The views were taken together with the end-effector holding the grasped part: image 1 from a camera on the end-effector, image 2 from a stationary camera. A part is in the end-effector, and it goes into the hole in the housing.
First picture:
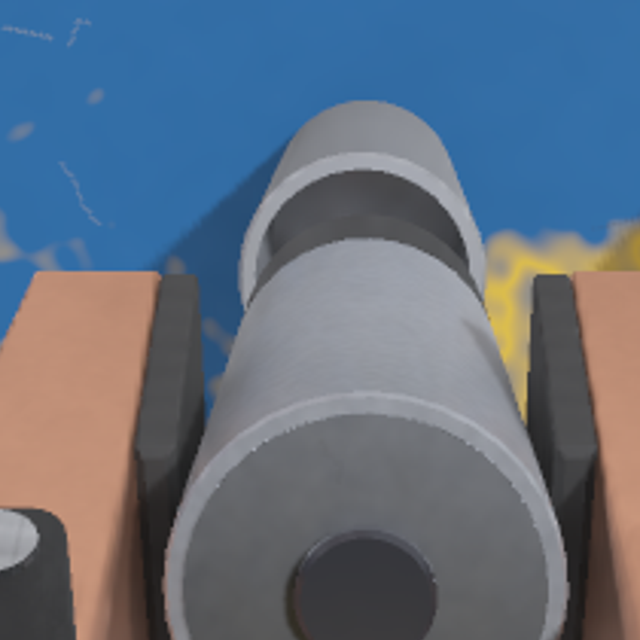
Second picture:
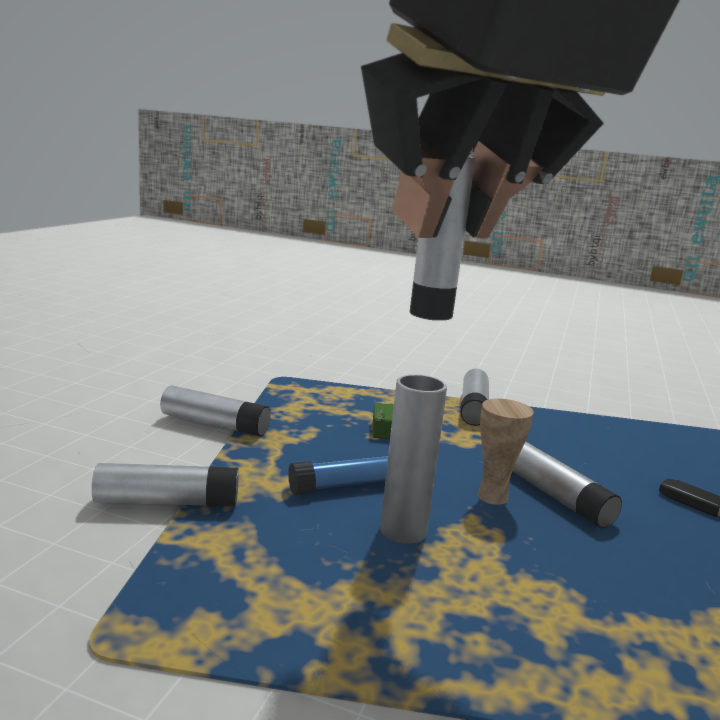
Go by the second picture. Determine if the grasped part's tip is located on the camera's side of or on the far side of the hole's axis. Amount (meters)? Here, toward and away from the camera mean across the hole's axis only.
0.0003 m to the far side
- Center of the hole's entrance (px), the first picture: (362, 277)
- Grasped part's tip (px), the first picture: (365, 335)
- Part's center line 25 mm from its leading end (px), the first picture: (365, 405)
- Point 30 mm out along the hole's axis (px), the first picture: (360, 334)
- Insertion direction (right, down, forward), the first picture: [0.00, -0.23, 0.97]
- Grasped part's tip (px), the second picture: (430, 315)
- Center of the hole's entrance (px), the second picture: (421, 382)
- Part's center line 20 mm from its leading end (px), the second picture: (437, 268)
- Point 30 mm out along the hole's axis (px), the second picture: (430, 316)
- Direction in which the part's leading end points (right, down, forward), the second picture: [-0.09, 0.94, 0.32]
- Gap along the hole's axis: 0.0305 m
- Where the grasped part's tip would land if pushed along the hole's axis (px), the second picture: (422, 382)
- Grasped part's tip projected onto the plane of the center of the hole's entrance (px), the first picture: (367, 277)
